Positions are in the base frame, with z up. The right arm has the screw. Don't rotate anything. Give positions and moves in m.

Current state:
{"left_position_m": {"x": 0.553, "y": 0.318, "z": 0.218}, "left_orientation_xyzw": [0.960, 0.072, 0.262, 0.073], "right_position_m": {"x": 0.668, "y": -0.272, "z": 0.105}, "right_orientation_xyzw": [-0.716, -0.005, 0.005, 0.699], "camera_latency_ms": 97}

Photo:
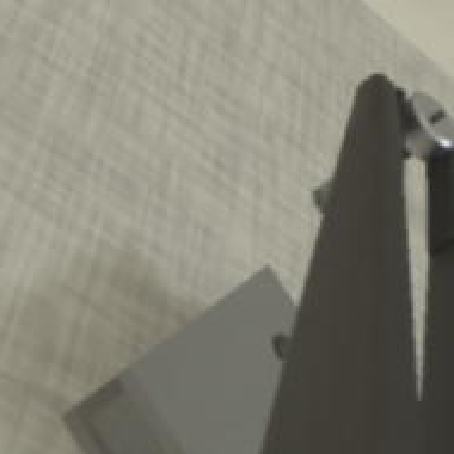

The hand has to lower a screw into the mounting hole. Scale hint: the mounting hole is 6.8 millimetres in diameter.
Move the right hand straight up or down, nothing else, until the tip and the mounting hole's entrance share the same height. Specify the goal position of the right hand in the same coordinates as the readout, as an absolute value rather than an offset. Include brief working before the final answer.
Now at {"x": 0.668, "y": -0.272, "z": 0.105}
Move by {"x": 0.000, "y": 0.000, "z": -0.040}
x: 0.668 + 0.000 = 0.668
y: -0.272 + 0.000 = -0.272
z: 0.105 - 0.040 = 0.065
=> {"x": 0.668, "y": -0.272, "z": 0.065}

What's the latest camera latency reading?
97 ms

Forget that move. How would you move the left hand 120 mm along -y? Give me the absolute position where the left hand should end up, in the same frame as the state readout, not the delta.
{"x": 0.553, "y": 0.198, "z": 0.218}
